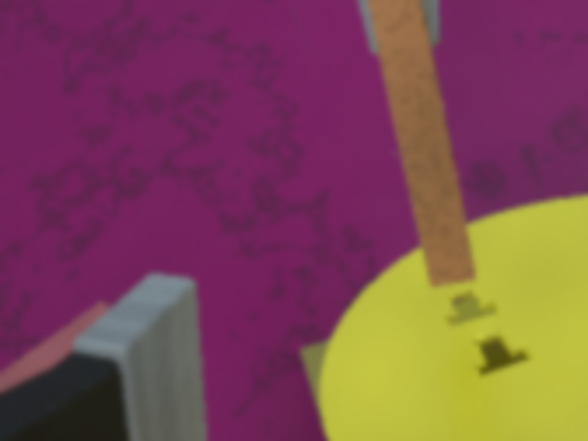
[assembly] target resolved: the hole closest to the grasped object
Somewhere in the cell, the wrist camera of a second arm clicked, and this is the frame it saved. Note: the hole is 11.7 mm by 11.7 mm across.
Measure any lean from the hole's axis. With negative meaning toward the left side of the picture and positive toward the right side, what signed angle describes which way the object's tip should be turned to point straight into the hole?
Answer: -2.1°

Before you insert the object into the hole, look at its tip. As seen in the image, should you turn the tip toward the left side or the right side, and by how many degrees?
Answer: The left side, 2.1 degrees

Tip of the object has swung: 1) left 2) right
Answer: 2

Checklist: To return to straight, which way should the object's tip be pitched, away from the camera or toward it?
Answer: The tip should be pitched 7.3° away from the camera.

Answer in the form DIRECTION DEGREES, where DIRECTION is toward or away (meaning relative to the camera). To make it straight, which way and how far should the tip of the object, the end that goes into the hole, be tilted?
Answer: away 7.3

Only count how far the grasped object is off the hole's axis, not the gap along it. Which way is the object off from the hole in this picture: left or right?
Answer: left

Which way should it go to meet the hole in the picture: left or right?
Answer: Right
